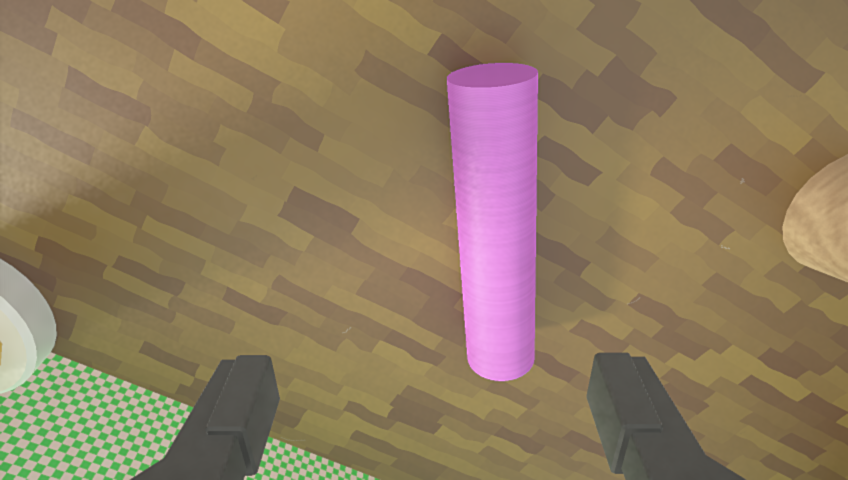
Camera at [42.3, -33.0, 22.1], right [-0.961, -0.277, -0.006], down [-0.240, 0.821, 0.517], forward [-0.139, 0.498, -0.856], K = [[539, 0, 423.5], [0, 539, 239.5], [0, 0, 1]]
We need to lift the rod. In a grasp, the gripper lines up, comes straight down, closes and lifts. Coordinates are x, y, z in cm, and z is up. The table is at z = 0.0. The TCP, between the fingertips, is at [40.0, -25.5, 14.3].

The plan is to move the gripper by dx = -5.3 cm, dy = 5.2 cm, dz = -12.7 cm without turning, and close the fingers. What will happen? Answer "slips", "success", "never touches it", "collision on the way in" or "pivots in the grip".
success

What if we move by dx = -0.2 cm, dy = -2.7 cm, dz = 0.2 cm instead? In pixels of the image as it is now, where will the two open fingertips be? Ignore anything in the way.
[307, 279] and [671, 276]

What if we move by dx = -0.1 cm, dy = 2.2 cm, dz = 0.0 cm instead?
[266, 446] and [550, 444]

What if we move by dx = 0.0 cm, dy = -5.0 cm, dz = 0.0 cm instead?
[321, 152] and [730, 147]

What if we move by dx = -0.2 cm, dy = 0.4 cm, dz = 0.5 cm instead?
[278, 412] and [598, 411]

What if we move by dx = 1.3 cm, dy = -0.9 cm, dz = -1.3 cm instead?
[236, 291] and [535, 289]

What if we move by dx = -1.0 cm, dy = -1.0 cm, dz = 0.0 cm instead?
[336, 352] and [660, 350]

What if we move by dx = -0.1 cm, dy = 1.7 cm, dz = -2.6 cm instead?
[294, 349] and [538, 348]
